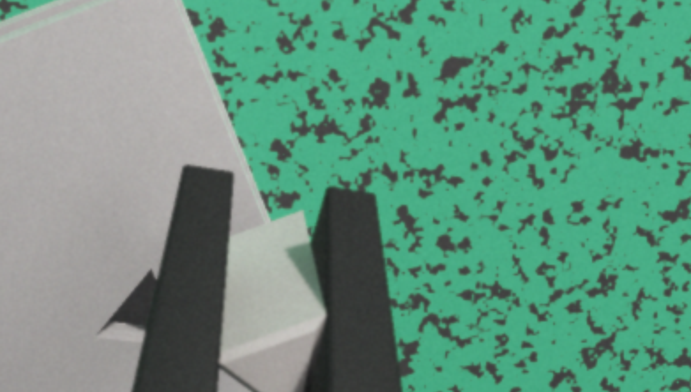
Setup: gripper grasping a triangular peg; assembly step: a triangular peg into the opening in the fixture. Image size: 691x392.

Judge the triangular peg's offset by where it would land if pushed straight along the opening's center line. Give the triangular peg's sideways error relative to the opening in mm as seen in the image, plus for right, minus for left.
+12.7 mm
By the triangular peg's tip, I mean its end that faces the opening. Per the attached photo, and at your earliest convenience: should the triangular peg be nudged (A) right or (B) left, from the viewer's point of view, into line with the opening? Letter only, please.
B
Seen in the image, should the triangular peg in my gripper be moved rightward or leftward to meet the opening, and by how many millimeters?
Leftward, 12.7 mm
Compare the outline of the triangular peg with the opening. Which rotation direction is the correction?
Counterclockwise
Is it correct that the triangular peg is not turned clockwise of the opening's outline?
No
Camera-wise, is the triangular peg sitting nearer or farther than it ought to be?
nearer
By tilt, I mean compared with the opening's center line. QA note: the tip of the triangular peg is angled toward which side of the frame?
Right
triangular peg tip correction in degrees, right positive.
-2
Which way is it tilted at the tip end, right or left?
right
